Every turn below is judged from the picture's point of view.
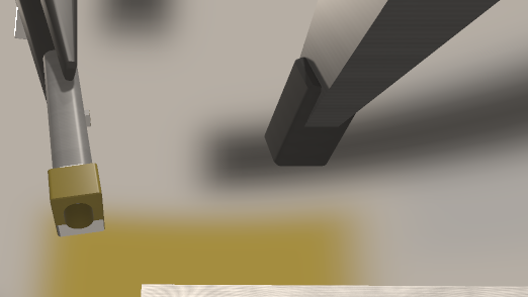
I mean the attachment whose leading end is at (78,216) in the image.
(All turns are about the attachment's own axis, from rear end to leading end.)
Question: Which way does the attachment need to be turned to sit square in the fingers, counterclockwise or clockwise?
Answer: clockwise

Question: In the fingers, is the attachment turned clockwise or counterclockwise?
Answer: counterclockwise

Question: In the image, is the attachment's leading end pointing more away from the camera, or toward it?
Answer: toward
